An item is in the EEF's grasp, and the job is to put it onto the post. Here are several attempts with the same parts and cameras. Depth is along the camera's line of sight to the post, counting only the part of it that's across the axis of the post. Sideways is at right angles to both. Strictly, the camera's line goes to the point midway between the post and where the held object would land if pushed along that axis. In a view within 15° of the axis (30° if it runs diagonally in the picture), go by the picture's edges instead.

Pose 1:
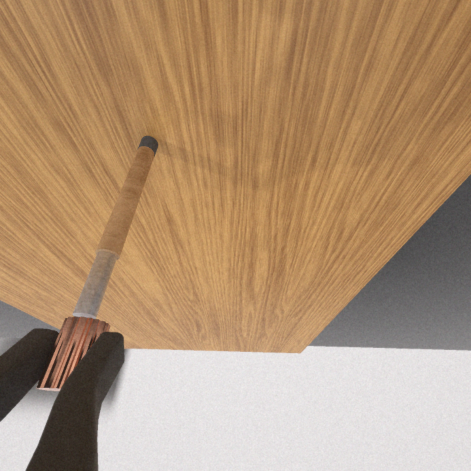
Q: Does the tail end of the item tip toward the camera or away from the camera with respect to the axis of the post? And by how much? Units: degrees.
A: 0 degrees

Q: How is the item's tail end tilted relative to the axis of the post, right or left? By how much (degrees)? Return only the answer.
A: 0 degrees

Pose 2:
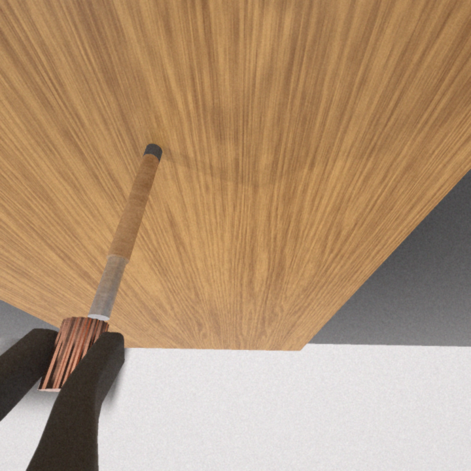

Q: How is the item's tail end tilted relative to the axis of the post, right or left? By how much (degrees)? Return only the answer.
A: Right, 2 degrees

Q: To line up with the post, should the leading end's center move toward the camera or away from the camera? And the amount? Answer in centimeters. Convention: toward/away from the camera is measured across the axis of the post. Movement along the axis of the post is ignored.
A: Away, 0.6 cm

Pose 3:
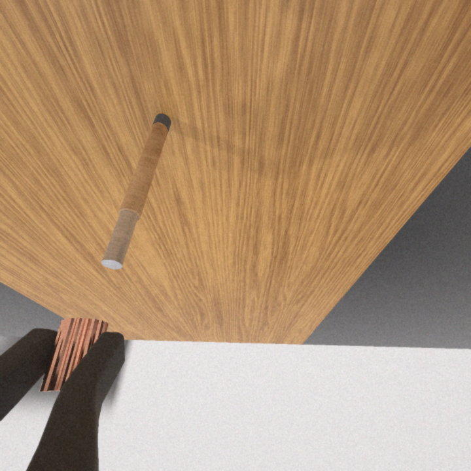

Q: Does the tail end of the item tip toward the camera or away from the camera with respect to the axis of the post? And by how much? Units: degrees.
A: Away, 2 degrees

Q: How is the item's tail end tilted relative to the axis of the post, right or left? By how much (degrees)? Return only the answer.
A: Right, 5 degrees

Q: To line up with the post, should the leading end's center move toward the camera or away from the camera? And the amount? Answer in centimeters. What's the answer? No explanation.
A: Toward, 0.3 cm

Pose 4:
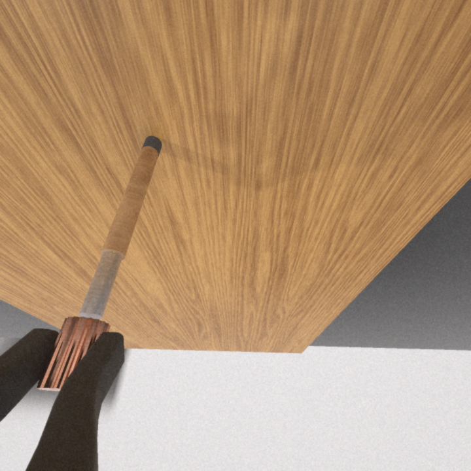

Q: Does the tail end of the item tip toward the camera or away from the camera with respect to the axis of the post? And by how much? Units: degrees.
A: 0 degrees

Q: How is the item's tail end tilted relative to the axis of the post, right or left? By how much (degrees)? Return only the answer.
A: 0 degrees

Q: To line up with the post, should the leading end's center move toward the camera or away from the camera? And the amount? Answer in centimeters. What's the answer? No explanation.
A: 0.0 cm

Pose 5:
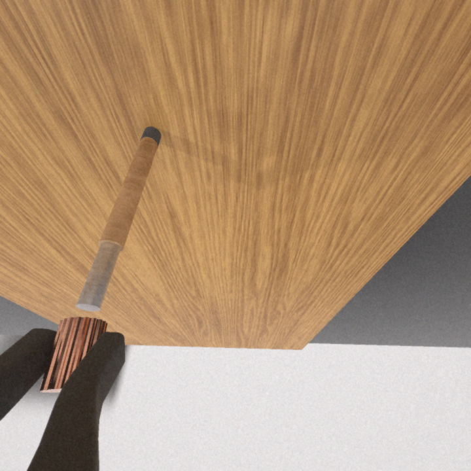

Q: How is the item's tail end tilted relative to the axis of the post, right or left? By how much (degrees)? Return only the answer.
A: Right, 6 degrees

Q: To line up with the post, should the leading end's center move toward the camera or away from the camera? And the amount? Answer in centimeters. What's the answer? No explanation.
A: Toward, 0.4 cm

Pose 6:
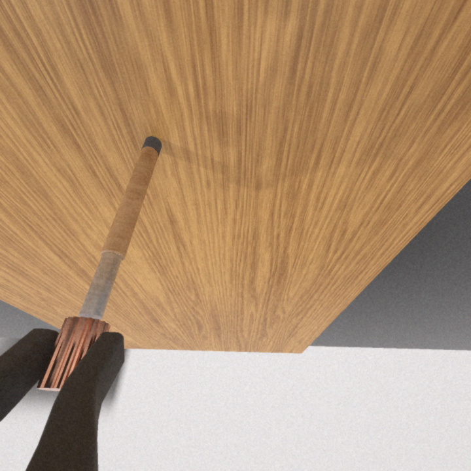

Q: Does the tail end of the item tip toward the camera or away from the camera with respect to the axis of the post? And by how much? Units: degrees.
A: 0 degrees

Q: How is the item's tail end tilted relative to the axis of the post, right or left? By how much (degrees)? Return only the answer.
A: 0 degrees

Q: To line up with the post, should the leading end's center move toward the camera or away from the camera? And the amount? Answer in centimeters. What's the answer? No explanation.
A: 0.0 cm

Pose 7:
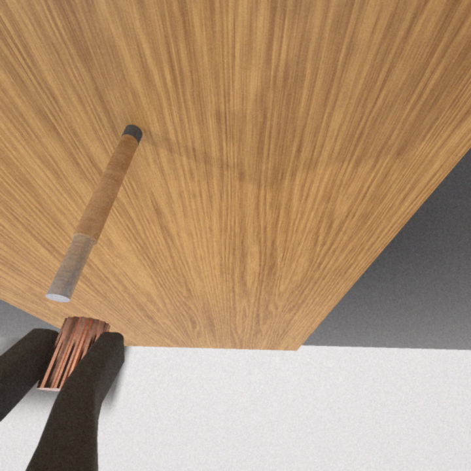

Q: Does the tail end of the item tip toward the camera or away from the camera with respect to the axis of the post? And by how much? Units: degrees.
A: 0 degrees

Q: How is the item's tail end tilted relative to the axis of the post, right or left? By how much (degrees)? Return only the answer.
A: 0 degrees

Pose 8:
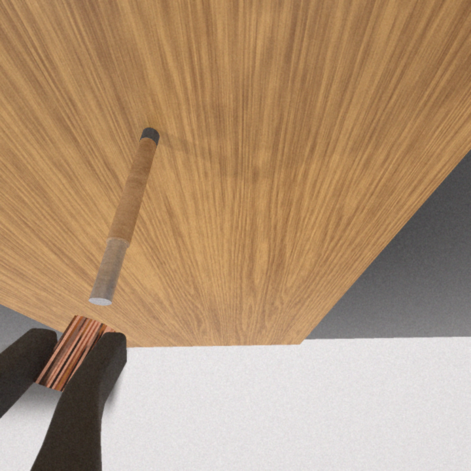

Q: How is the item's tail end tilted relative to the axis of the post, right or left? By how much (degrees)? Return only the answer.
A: Left, 14 degrees

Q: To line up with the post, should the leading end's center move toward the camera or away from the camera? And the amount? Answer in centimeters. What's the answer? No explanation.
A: Toward, 0.1 cm
